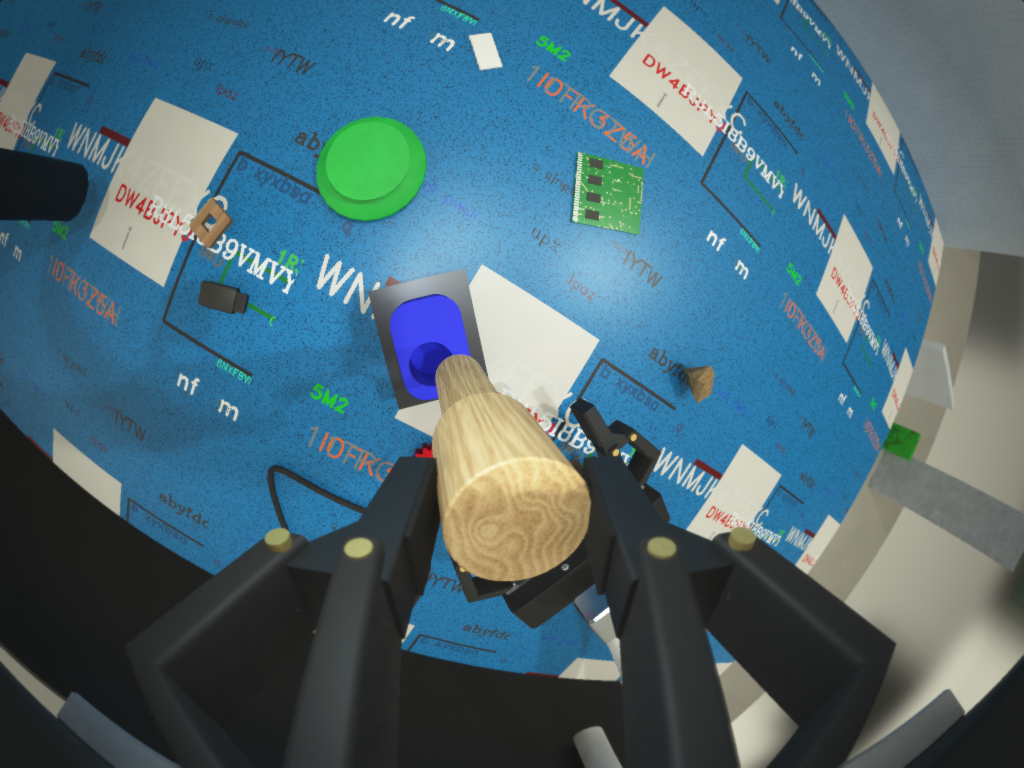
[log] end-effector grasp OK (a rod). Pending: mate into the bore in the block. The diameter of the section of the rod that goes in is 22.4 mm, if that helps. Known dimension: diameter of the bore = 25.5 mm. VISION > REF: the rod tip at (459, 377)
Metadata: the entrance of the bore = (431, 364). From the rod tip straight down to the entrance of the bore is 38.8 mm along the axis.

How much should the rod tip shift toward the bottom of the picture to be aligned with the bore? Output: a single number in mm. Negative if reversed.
1.2
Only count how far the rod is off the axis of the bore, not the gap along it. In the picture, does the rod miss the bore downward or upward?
It misses upward in the picture.
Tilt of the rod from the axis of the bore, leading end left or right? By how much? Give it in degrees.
0 degrees
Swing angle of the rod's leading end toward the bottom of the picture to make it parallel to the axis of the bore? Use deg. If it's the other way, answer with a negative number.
1
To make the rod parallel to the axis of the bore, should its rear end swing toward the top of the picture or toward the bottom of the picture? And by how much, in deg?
Up, 1 degree
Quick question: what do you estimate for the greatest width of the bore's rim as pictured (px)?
45 px
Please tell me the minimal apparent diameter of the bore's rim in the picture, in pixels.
44 px
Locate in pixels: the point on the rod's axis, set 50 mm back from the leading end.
(474, 415)
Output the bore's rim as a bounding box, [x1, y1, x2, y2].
[409, 342, 454, 386]
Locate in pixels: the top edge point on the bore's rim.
(430, 342)
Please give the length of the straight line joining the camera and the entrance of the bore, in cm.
22.3 cm
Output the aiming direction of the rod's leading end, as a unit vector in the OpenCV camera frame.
[-0.23, -0.28, 0.93]
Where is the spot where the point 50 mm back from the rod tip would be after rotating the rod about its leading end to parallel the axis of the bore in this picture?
(473, 411)
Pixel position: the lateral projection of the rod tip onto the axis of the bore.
(434, 381)
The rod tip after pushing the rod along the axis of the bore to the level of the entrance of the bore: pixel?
(452, 361)
